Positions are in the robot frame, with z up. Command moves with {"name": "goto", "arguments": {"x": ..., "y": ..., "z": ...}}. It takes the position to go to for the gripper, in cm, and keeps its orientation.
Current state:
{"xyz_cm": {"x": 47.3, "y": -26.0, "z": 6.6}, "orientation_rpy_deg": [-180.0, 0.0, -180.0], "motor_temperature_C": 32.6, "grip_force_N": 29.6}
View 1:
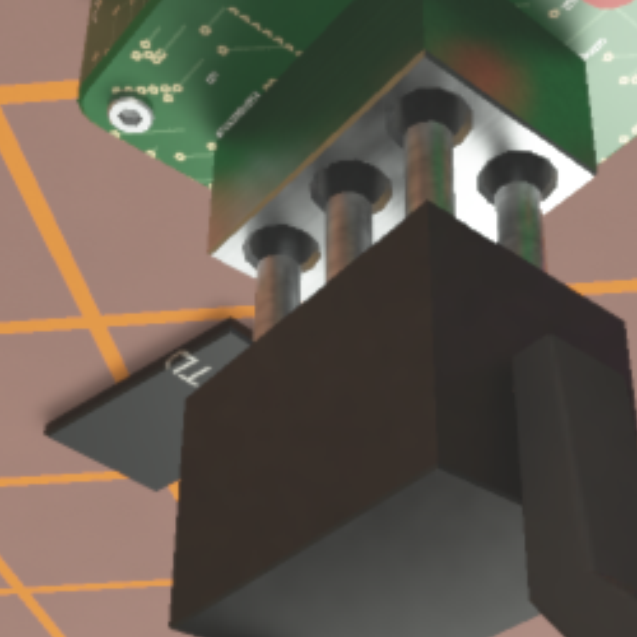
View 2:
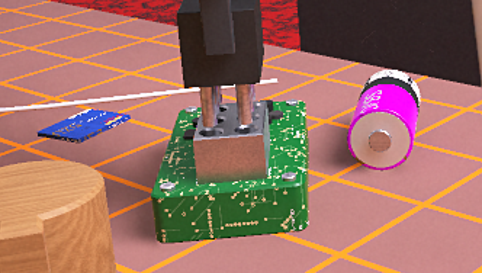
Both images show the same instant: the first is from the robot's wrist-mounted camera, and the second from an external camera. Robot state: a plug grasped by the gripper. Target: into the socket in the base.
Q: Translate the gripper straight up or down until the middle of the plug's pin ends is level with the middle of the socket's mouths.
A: {"name": "goto", "arguments": {"x": 47.3, "y": -26.0, "z": 6.3}}
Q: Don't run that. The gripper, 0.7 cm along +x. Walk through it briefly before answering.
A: Now at {"x": 47.3, "y": -26.0, "z": 6.6}
Move by {"x": 0.7, "y": 0.0, "z": 0.0}
x: 47.3 + 0.7 = 48.0
y: -26.0 + 0.0 = -26.0
z: 6.6 + 0.0 = 6.6
So: {"name": "goto", "arguments": {"x": 48.0, "y": -26.0, "z": 6.6}}
